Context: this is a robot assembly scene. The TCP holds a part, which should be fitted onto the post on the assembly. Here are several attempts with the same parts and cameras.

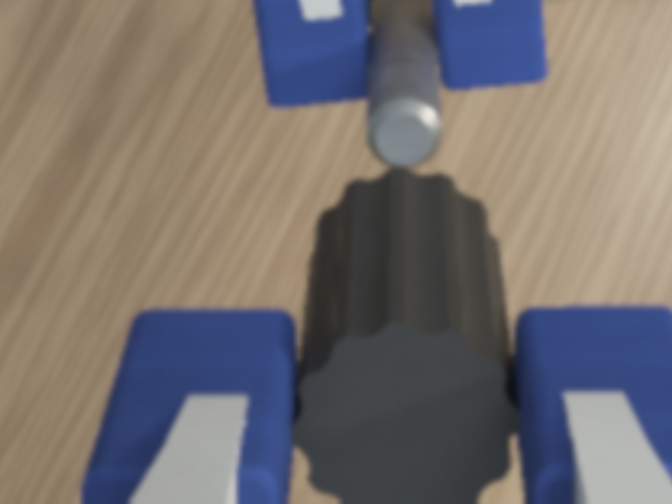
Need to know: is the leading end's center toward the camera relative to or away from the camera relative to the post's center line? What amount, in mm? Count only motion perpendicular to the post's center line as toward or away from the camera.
0 mm
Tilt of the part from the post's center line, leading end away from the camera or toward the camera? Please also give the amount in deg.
0°
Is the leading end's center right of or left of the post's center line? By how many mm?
0 mm
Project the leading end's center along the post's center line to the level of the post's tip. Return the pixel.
[404, 138]

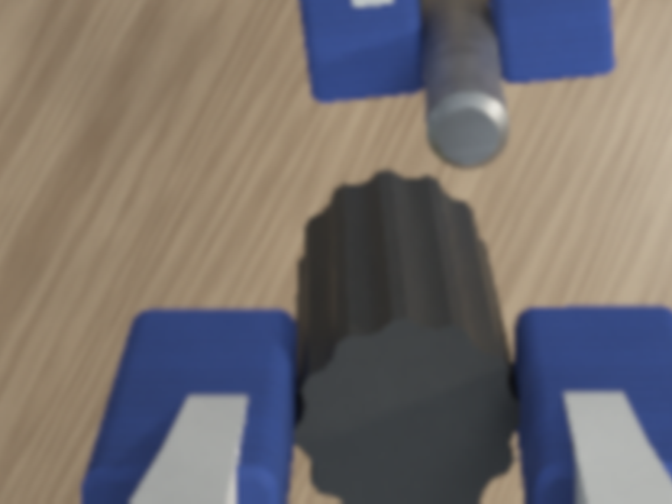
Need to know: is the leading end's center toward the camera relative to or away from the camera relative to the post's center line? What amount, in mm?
away, 6 mm
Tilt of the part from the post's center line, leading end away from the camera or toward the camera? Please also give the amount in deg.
away, 1°
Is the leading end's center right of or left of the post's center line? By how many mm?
left, 7 mm
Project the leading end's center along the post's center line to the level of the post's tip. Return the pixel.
[392, 202]

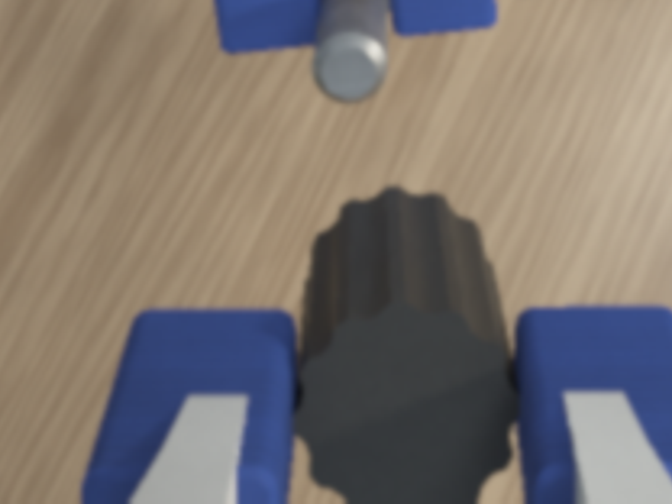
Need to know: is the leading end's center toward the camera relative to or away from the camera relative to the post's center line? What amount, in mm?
away, 7 mm
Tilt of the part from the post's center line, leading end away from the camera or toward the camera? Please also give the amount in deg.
away, 7°
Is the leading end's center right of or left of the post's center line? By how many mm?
right, 5 mm
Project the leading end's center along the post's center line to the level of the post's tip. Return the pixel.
[399, 150]

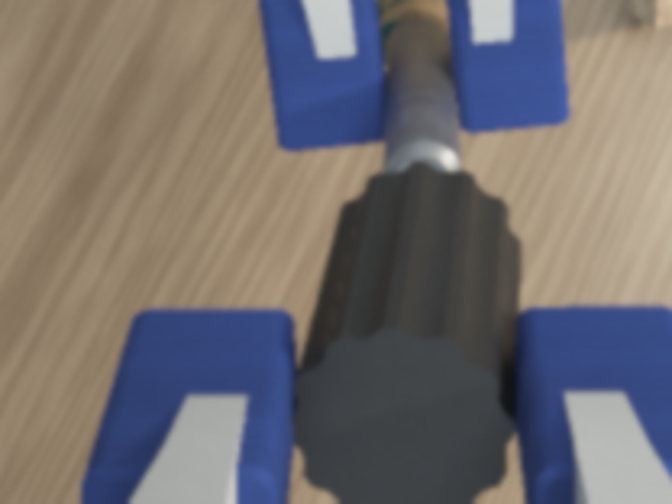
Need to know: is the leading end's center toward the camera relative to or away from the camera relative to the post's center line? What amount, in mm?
toward, 1 mm
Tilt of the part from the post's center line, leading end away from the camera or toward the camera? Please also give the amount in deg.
toward, 3°
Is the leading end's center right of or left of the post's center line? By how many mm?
0 mm
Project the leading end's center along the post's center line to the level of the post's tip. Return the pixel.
[424, 170]
